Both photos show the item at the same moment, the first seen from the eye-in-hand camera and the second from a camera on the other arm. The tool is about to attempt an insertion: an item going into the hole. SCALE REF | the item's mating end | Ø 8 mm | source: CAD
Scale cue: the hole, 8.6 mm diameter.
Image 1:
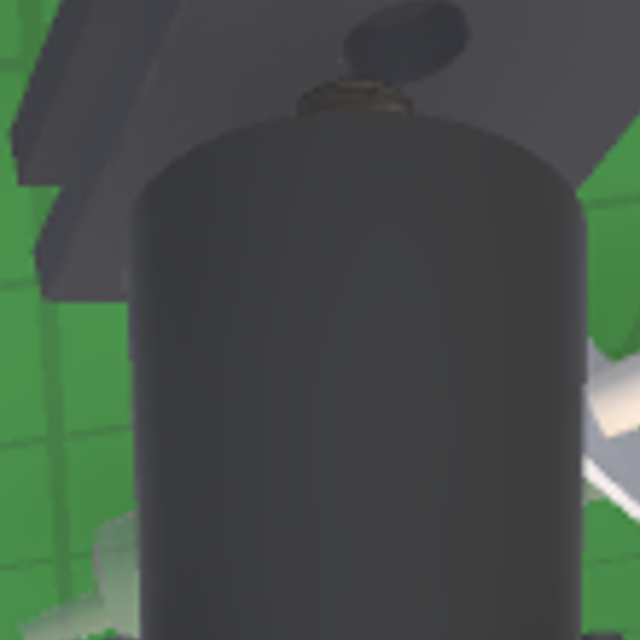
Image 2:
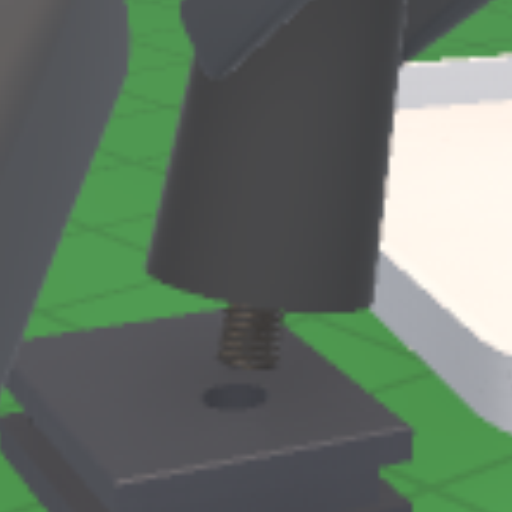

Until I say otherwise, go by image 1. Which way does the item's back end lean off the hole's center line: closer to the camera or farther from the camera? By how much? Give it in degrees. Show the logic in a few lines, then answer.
If it were straight, the item would be seen about 57° from end-on
It's seen about 54° from end-on
Its back end leans 57 - 54 = 3° closer to the camera, so its tip points farther from the camera
Answer: 3° closer
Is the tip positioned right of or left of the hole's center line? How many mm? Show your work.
Tip at (354, 112), hole at (406, 43)
Gap along the axis ≈ 2.9 mm
Pushed straight in, it lands at (345, 75)
Its miss has a component of 67.0 px left
Scale that way ≈ 15.57 px/mm
Offset = 67.0 / 15.57 = 4.3 mm
Answer: 4.3 mm left
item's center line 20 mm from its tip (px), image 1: (358, 389)
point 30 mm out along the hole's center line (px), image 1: (518, 462)
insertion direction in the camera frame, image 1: [-0.22, -0.94, 0.28]
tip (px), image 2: (246, 362)
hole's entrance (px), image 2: (235, 396)
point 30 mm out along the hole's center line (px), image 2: (233, 165)
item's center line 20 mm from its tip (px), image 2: (272, 208)
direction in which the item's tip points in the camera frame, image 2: [-0.17, 0.98, 0.07]
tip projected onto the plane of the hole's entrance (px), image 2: (246, 383)
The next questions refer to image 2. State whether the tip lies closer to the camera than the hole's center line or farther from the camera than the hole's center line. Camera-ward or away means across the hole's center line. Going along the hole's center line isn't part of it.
farther
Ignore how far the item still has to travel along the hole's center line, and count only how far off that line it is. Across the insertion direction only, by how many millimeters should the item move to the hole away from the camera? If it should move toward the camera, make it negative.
-4.3 mm
